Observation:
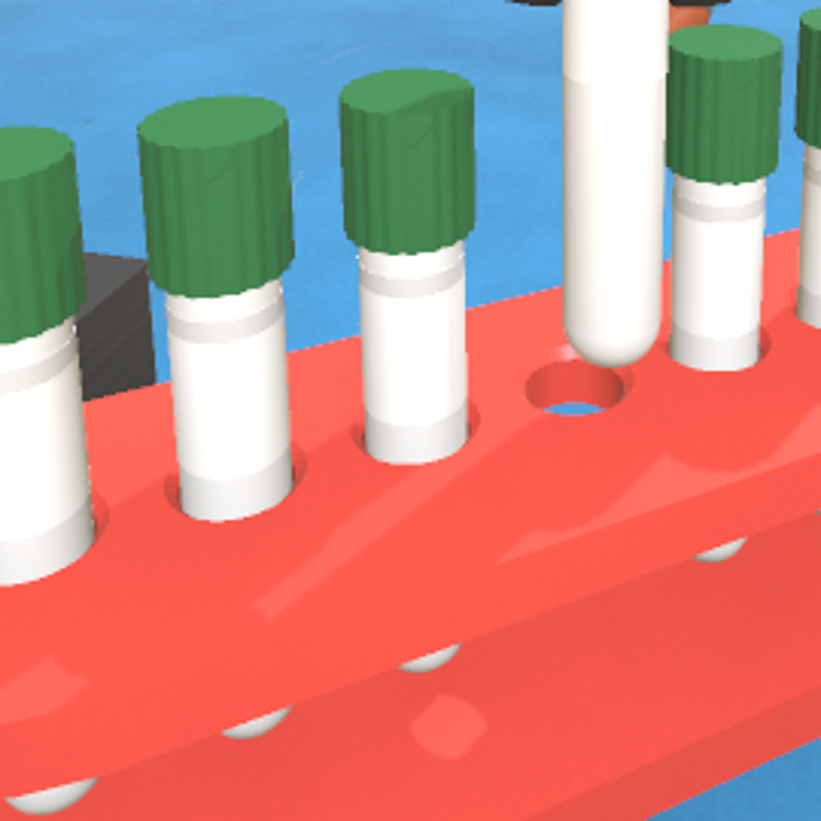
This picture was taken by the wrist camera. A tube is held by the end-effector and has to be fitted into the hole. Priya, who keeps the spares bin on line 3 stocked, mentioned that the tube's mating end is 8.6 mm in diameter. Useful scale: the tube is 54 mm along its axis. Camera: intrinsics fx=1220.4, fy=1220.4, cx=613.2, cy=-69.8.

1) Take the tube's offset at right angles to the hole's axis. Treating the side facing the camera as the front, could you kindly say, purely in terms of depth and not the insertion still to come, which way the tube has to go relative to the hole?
Toward the back
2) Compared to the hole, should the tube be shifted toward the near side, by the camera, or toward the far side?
Toward the far side, 4.1 mm.
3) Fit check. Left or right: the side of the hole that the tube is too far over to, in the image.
Right
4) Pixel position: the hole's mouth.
(574, 378)
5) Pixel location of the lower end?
(610, 359)
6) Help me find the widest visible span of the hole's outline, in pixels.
100 px
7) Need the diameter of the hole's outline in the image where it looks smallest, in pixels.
58 px
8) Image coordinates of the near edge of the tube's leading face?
(611, 372)
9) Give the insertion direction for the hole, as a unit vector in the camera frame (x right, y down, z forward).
[-0.01, 0.97, 0.22]
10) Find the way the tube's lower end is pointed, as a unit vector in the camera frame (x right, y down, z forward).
[-0.01, 0.98, 0.21]
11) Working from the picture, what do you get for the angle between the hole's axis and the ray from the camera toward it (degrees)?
57°
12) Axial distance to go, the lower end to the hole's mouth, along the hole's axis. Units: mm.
4.5 mm
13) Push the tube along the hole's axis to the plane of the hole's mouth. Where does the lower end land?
(610, 405)
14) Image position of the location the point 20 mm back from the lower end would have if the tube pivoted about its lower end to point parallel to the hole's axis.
(613, 145)
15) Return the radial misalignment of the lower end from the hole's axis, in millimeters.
5.2 mm
